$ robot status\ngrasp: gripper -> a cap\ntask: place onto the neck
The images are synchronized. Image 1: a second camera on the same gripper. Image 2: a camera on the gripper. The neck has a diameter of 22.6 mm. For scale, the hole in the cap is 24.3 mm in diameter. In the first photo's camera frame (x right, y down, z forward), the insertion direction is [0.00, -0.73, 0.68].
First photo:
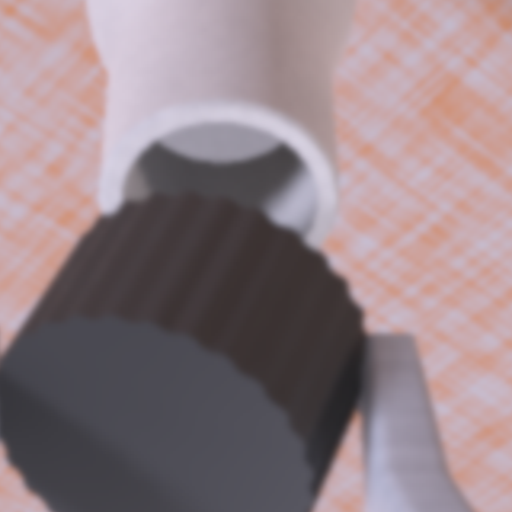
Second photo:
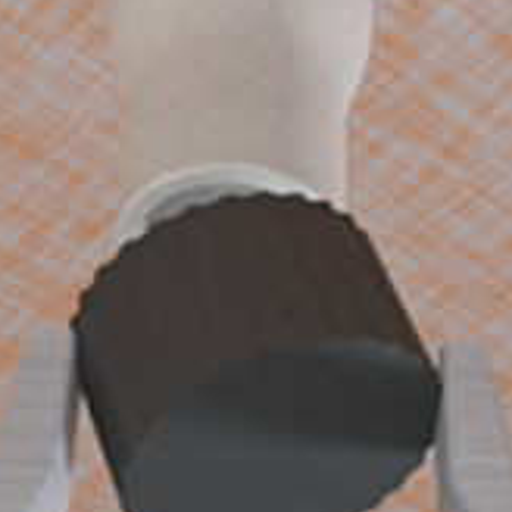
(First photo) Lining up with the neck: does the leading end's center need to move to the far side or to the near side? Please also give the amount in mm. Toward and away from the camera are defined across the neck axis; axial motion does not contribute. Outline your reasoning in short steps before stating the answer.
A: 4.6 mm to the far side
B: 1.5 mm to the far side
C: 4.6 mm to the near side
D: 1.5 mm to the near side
The first photo: leading end at x=217, y=326, neck at x=219, y=202
The second photo: leading end at x=225, y=311, neck at x=229, y=253
Let g be the gap along the axis, d the offset away from the first photo's camera, and s the offset to the right in the first photo
s ≈ -0.1 mm
In the first photo it looks 11.1 mm out along the axis: 0.63 g + 0.78 d = 11.1
In the second photo it looks 5.3 mm out along the axis: 0.71 g - 0.7 d + 0.04 s = 5.3
Solving: g = 12.0 mm, d = 4.6 mm
Answer: C

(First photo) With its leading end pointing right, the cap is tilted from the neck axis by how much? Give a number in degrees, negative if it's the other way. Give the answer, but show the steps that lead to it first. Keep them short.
Leading end at x=217, y=326
10 mm back along its center line: x=178, y=397
If it were straight, that would be at x=216, y=404
The difference has a component of 38.4 px left
At about 11.52 px/mm, that's 38.4 / 11.52 = 3.3 mm
Its rear end leans asin(3.3 / 10) = 19° that way, so its leading end points right
Answer: +19

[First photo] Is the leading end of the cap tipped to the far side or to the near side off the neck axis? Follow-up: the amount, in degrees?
Far side, 2°

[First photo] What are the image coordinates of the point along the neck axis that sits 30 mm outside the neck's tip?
x=217, y=434

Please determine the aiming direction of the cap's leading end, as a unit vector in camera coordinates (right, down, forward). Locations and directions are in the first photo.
[0.33, -0.67, 0.67]

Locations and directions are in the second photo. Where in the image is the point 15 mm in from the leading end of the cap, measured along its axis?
x=278, y=436

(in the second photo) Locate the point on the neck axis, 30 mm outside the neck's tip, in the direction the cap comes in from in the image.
x=218, y=501

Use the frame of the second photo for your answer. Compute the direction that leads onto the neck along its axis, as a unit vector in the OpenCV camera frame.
[0.00, -0.79, 0.61]

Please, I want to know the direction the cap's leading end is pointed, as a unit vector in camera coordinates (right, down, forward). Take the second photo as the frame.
[-0.33, -0.76, 0.55]

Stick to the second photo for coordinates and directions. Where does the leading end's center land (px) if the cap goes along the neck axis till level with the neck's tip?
x=229, y=218

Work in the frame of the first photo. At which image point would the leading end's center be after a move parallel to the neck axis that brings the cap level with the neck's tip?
x=218, y=240
